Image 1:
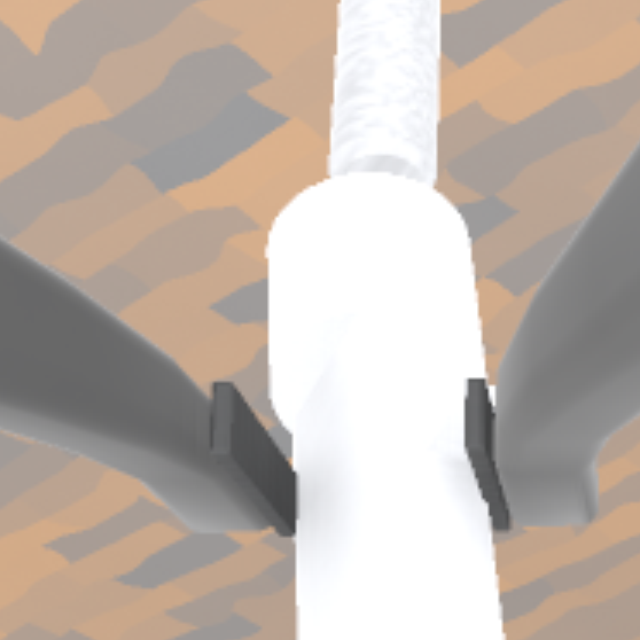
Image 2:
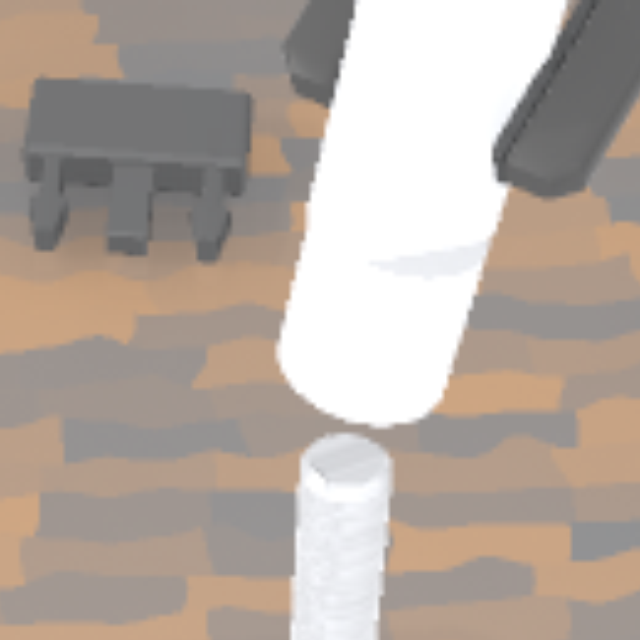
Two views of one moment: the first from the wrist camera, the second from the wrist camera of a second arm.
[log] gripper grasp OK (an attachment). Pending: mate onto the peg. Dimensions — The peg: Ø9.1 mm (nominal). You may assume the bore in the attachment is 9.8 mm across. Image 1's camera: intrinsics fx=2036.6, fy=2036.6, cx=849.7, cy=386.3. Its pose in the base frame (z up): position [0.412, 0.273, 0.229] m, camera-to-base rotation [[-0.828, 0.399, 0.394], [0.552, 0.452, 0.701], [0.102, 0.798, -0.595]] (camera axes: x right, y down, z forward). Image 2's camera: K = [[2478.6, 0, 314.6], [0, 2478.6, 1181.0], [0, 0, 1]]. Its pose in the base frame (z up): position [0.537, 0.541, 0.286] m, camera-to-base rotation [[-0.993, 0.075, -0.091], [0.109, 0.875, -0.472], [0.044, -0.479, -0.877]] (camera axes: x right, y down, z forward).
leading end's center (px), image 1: (369, 249)
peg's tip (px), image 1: (382, 181)
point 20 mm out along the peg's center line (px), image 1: (373, 366)
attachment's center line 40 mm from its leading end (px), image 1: (396, 622)
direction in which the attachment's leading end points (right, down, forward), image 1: [-0.21, -0.69, 0.70]
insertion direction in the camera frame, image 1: [-0.10, -0.80, 0.59]
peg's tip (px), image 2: (346, 459)
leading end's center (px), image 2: (361, 368)
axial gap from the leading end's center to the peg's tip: 9.6 mm
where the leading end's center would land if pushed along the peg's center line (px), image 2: (355, 443)
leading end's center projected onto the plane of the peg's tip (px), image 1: (374, 163)
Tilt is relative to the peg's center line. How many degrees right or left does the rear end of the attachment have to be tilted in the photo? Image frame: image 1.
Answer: 4° left.
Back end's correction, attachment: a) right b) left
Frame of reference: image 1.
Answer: b
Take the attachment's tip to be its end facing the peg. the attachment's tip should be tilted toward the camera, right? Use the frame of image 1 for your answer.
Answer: yes
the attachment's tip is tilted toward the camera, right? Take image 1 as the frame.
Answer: no
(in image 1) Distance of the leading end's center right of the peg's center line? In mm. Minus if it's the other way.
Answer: -0.8
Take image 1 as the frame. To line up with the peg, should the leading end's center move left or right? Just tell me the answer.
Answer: right
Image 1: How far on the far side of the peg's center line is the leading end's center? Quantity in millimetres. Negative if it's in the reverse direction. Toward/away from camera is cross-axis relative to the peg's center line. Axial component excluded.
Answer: -2.2
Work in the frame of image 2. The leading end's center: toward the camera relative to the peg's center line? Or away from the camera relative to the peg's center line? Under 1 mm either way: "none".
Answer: away
